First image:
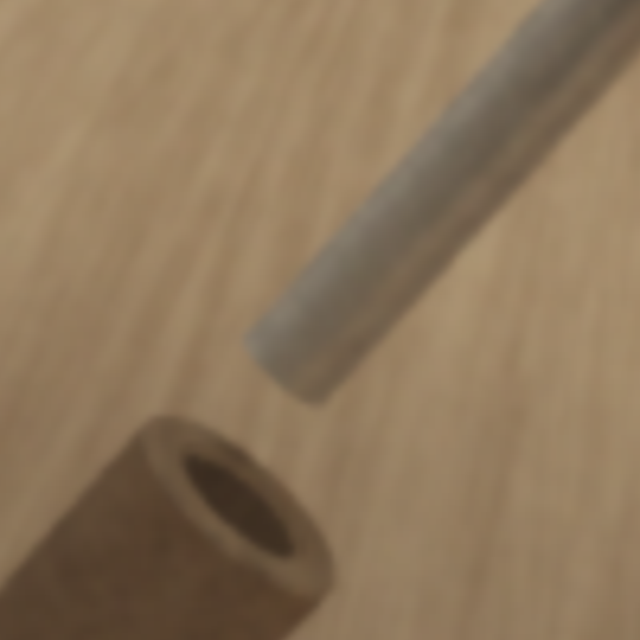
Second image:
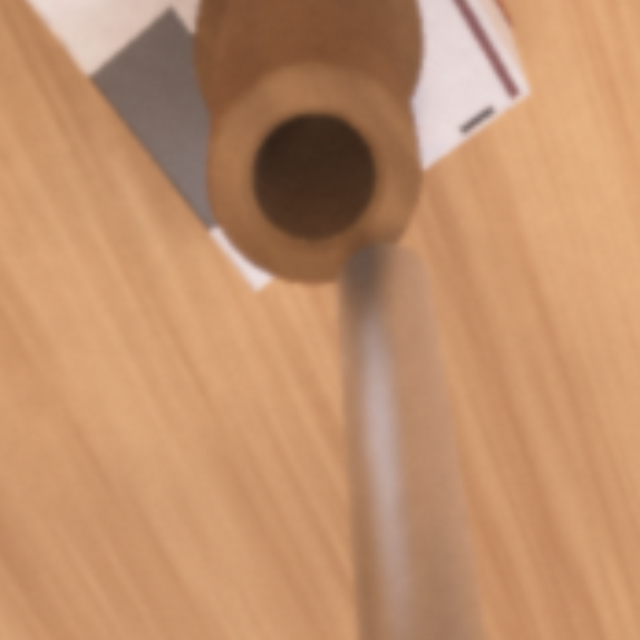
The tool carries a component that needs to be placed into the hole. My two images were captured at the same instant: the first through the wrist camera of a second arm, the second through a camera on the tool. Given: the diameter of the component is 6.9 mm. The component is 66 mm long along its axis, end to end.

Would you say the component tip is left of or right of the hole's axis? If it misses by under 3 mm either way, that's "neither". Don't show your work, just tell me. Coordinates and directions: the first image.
left
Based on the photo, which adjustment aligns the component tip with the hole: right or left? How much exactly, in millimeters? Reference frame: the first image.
right, 3.7 mm
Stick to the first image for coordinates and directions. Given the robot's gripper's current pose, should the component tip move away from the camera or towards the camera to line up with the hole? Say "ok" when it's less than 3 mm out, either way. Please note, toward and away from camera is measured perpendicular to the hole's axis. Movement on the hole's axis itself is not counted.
towards
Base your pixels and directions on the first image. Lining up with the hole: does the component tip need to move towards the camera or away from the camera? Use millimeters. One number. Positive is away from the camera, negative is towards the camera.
-6.2
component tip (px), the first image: (284, 369)
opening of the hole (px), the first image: (243, 500)
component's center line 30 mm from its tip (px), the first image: (593, 24)
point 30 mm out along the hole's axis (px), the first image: (558, 153)
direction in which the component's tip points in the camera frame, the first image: [-0.63, 0.72, 0.29]
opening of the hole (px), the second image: (314, 182)
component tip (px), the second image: (383, 289)
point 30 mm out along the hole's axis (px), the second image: (323, 391)
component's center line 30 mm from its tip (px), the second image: (409, 526)
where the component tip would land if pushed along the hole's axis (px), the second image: (378, 250)
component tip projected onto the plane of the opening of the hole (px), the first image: (223, 438)
